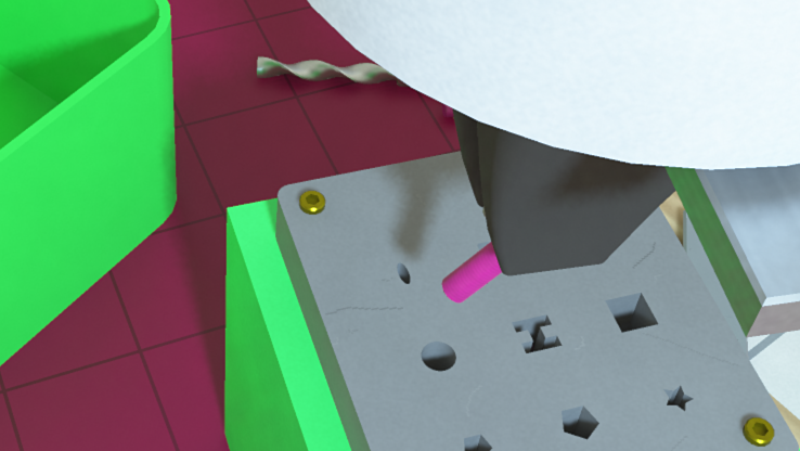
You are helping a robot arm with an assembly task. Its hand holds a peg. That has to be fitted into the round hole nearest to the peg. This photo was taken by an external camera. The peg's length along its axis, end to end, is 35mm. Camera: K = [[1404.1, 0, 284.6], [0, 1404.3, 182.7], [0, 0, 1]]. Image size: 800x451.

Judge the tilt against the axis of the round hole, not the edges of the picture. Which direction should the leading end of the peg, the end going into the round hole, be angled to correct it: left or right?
right
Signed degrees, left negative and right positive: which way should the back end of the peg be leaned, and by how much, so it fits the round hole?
-31°
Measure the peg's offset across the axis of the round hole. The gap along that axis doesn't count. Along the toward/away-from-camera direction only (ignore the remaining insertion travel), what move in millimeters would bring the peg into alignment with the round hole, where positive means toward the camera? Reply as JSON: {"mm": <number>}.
{"mm": 1}
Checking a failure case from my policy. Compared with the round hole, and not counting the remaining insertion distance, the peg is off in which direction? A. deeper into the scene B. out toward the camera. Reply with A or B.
A
